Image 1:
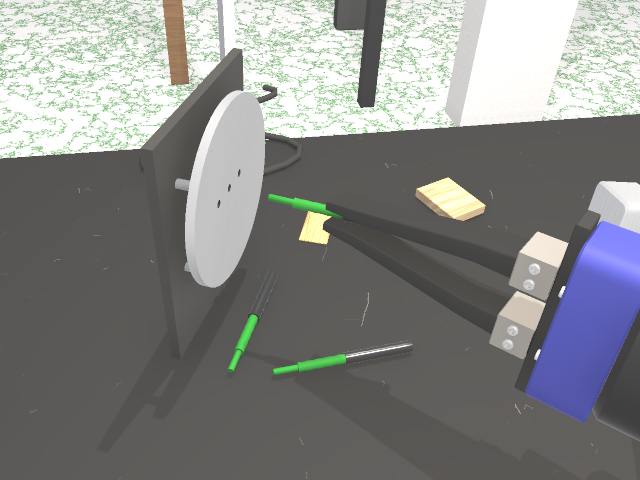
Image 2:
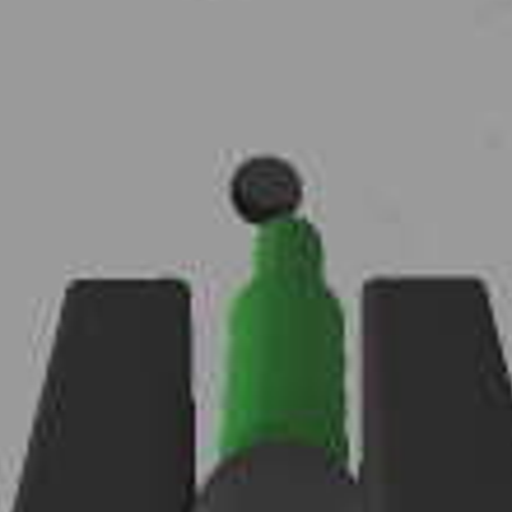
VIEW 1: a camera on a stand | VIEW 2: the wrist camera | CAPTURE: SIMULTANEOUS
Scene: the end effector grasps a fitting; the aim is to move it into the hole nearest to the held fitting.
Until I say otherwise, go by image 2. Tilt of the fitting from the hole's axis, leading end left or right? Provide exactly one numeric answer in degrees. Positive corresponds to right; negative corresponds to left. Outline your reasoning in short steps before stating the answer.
Leading end at [288, 247]
30 mm back along its center line: [284, 432]
If it were straight, that would be at [272, 415]
The difference has a component of 11.3 px right
At about 22.73 px/mm, that's 11.3 / 22.73 = 0.5 mm
Its rear end leans asin(0.5 / 30) = 1° that way, so its leading end points left
Answer: -1

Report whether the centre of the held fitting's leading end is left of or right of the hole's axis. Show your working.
Leading end at [288, 247], hole at [266, 191]
Gap along the axis ≈ 21.7 mm
Pushed straight in, it lands at [297, 155]
Its miss has a component of 31.4 px right
Scale that way ≈ 17.15 px/mm
Offset = 31.4 / 17.15 = 1.8 mm
Answer: Right

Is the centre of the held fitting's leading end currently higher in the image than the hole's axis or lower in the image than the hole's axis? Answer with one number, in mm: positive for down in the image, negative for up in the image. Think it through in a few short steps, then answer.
Leading end at [288, 247], hole at [266, 191]
Gap along the axis ≈ 21.7 mm
Pushed straight in, it lands at [297, 155]
Its miss has a component of 36.1 px up in the image
Scale that way ≈ 16.89 px/mm
Offset = 36.1 / 16.89 = 2.1 mm
Answer: -2.1

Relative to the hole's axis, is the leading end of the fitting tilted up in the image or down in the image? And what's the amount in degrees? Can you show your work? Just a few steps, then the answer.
Leading end at [288, 247]
30 mm back along its center line: [284, 432]
If it were straight, that would be at [272, 415]
The difference has a component of 17.3 px down in the image
At about 21.78 px/mm, that's 17.3 / 21.78 = 0.8 mm
Its rear end leans asin(0.8 / 30) = 2° that way, so its leading end points up in the image
Answer: Up, 2°
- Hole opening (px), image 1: [229, 188]
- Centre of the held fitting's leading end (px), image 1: [269, 197]
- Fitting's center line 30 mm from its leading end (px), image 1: [323, 209]
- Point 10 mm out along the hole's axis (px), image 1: [247, 191]
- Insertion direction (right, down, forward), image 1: [-0.97, -0.20, 0.16]
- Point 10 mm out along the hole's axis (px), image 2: [261, 232]
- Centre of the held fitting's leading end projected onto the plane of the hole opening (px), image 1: [230, 189]
